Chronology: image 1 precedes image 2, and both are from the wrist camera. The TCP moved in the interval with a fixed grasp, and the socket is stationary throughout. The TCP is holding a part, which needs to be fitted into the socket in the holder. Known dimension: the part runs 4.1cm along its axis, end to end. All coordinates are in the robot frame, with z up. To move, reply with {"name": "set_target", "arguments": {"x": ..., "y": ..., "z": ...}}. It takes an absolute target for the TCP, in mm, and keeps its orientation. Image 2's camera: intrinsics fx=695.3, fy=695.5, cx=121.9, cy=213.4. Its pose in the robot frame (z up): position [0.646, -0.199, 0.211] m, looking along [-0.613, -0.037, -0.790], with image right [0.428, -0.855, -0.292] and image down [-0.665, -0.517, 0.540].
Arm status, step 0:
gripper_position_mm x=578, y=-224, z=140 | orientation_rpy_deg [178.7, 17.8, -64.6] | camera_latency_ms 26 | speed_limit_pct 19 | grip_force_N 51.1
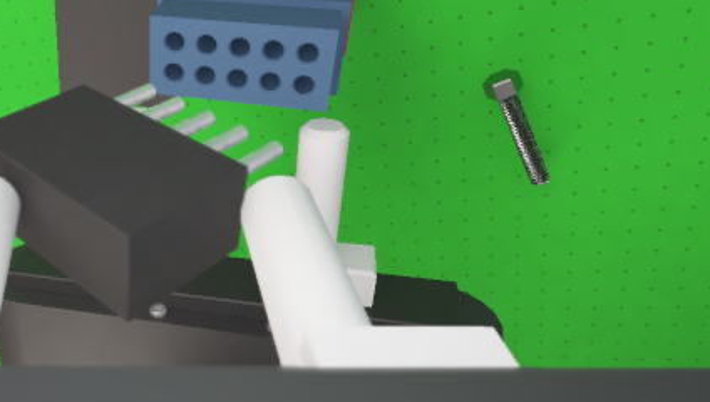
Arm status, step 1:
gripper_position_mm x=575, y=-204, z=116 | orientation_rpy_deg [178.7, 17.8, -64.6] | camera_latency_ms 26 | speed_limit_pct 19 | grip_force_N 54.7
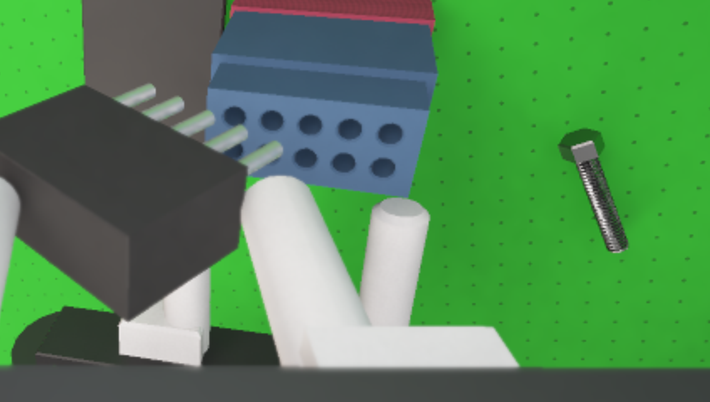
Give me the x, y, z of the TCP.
x=575, y=-204, z=116
